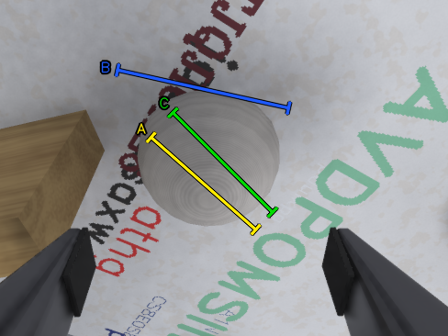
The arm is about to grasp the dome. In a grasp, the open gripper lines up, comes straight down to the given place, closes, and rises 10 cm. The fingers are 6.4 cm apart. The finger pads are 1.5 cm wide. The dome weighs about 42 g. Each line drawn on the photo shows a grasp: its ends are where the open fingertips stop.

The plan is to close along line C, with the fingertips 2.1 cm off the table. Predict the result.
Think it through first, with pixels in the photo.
Open fingertips: [172, 112] and [272, 212]
Way in: clear.
The fingers overlap it by 1.2 cm from their tips.
They meet a corner or a slope.
That's too steep for friction to hold.
Answer: It slips out of the fingers as they lift.
